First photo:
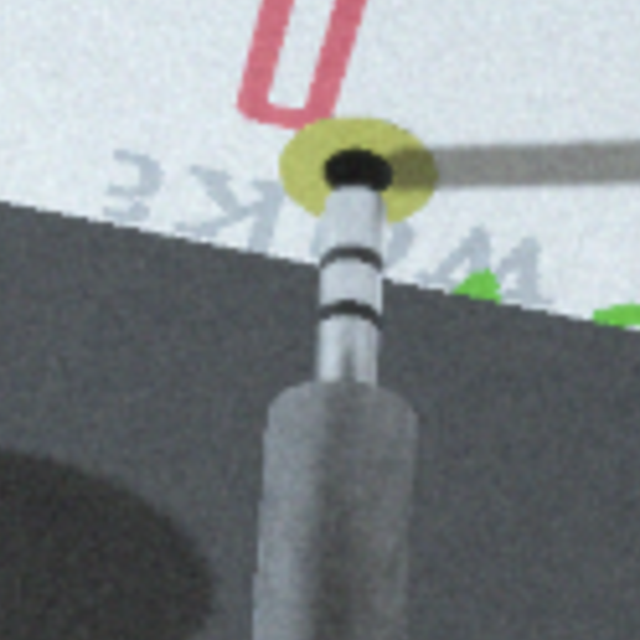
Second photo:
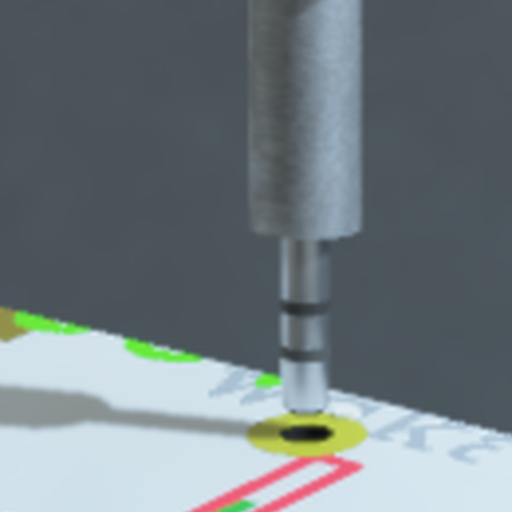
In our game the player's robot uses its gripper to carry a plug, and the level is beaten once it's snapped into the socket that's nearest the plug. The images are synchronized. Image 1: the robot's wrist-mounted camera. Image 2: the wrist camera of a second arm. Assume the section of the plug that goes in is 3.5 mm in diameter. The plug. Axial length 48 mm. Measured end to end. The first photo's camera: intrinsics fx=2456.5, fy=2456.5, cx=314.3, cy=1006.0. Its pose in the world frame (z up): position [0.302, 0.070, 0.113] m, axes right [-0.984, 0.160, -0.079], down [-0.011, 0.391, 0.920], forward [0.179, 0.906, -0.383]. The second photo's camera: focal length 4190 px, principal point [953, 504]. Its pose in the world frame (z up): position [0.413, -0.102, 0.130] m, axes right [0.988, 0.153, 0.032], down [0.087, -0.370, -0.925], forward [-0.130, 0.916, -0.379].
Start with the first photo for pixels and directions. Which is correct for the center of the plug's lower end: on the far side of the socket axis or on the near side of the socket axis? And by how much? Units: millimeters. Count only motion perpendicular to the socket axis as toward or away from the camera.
0.0 mm
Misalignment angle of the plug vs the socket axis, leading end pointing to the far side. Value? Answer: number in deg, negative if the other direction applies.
-5.3
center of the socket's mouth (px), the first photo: [357, 173]
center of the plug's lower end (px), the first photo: [356, 198]
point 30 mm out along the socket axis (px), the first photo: [315, 632]
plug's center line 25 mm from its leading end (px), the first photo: [330, 602]
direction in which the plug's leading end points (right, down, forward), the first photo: [0.06, -0.95, 0.30]
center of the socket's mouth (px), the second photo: [306, 434]
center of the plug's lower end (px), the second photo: [305, 411]
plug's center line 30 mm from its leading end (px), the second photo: [304, 9]
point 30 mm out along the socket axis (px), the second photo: [295, 42]
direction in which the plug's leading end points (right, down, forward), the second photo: [-0.04, 0.96, 0.29]
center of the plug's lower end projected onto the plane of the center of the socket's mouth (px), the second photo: [306, 434]
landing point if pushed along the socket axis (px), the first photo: [358, 172]
